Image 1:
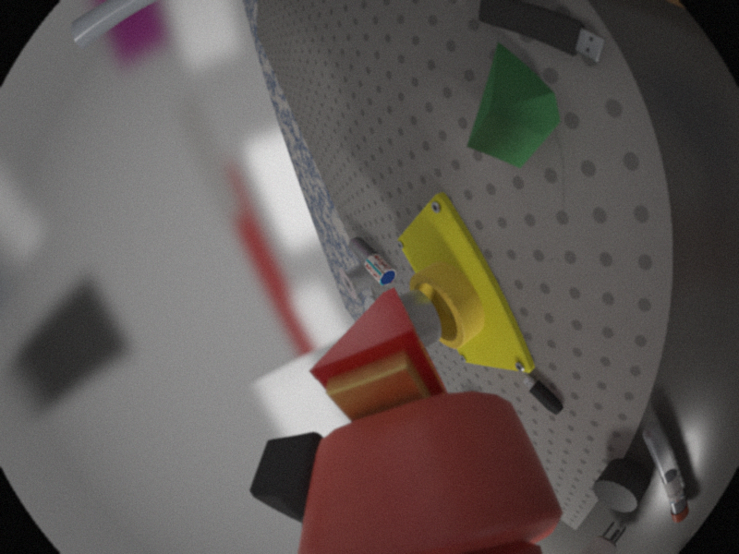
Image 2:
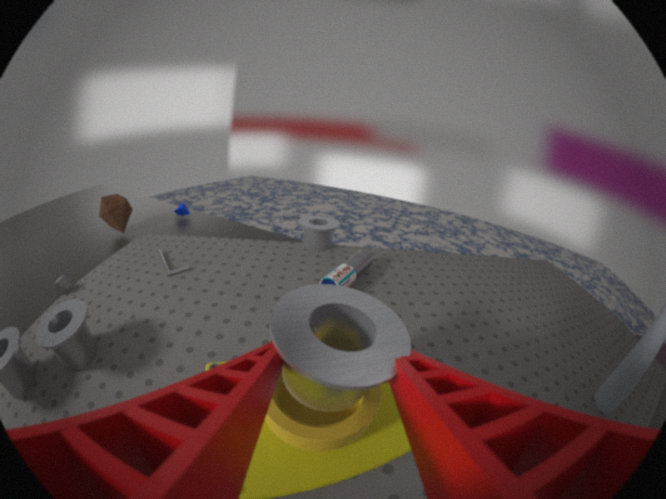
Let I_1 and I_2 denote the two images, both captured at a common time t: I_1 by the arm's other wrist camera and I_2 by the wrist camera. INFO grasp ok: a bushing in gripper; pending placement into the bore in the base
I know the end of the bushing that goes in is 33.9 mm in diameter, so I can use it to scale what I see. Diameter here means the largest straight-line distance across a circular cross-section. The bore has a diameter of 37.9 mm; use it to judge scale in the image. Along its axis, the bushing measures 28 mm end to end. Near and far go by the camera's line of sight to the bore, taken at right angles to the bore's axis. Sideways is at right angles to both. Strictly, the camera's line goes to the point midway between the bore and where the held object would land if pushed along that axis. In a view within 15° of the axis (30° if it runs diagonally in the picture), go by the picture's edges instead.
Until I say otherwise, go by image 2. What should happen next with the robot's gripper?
Swing the bushing's back end 8° left, pivoting on its leading end. Shift the bushing 2 mm left. Then guide it straight in.
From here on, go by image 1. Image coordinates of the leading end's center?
(424, 316)
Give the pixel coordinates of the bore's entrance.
(434, 312)
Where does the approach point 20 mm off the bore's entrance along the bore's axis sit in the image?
(407, 329)
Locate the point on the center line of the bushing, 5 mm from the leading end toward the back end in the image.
(417, 319)
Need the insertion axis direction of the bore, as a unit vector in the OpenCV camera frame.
[0.85, -0.45, 0.26]
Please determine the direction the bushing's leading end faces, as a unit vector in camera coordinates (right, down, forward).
[0.90, -0.33, 0.28]
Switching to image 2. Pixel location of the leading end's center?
(325, 374)
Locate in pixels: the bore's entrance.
(320, 383)
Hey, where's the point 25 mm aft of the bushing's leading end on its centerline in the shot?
(341, 331)
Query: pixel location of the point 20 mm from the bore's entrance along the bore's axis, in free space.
(323, 354)
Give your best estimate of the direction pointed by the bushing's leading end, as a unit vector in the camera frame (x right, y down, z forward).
[-0.22, 0.89, 0.40]
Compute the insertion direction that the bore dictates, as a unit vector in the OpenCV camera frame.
[-0.09, 0.90, 0.42]
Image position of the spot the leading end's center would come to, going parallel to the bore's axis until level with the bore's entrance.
(324, 383)
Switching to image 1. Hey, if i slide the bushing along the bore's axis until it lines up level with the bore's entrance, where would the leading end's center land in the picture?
(433, 310)
